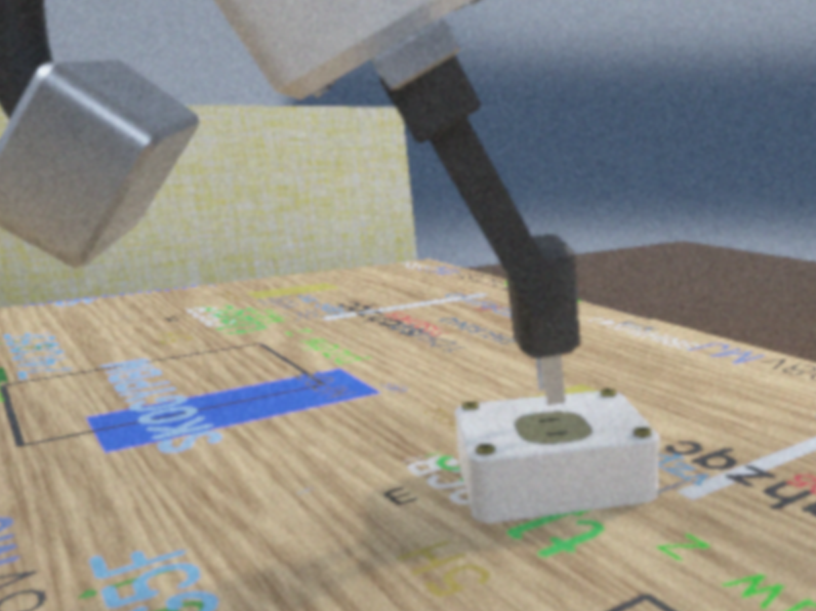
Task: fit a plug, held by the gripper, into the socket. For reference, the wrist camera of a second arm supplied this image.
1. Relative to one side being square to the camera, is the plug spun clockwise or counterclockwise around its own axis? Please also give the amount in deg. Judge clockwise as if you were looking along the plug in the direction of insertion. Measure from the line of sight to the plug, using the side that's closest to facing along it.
counterclockwise, 10.2°
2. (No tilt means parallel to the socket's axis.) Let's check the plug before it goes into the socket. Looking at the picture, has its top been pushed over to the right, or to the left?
Left
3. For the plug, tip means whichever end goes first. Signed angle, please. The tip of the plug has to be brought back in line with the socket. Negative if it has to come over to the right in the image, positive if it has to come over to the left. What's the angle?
3.0°
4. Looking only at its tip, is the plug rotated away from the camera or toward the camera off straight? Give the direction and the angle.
Away from the camera, 5.0°
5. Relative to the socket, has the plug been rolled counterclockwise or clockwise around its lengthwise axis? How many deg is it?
counterclockwise, 0.1°
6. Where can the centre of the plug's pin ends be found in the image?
x=551, y=396
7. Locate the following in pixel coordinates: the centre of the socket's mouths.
x=552, y=426
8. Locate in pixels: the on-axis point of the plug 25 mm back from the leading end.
x=544, y=323
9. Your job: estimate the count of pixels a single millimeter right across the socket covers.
3.0
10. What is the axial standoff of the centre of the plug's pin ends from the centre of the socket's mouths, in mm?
9.7 mm
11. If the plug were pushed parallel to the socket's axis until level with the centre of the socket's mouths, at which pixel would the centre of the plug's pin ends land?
x=552, y=424
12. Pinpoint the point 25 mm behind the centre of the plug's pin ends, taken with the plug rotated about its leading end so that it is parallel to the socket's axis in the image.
x=549, y=321
